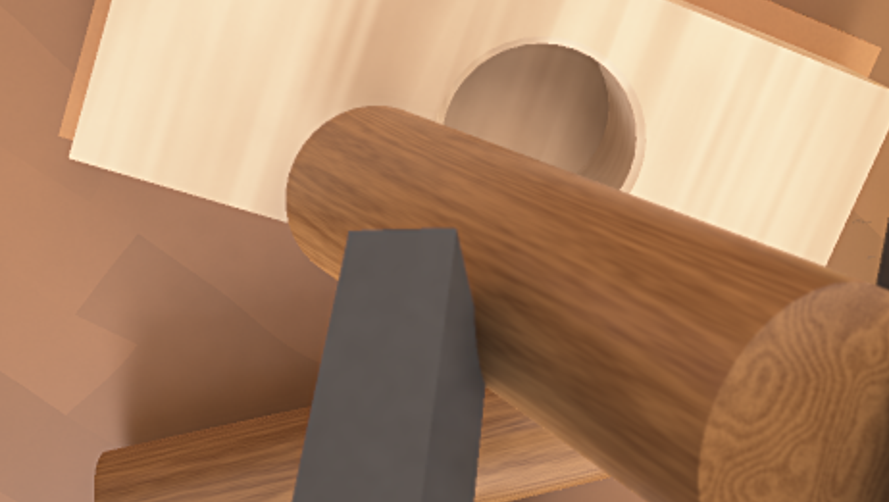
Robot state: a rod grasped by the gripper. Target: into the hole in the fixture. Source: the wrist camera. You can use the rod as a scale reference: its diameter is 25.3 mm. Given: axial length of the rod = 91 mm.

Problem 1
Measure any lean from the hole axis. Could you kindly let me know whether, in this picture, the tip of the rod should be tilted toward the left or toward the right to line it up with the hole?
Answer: The tip should be tilted toward the right.
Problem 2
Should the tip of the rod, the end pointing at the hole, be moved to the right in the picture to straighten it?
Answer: Yes
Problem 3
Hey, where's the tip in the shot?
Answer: (374, 195)
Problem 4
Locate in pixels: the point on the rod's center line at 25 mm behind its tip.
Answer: (454, 237)
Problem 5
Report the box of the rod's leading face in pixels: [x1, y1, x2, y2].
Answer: [286, 106, 455, 281]
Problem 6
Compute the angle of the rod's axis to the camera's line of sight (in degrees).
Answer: 26
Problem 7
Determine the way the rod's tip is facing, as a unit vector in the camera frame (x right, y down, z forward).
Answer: [-0.58, -0.26, 0.77]
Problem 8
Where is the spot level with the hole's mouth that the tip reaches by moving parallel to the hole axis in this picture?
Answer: (373, 182)
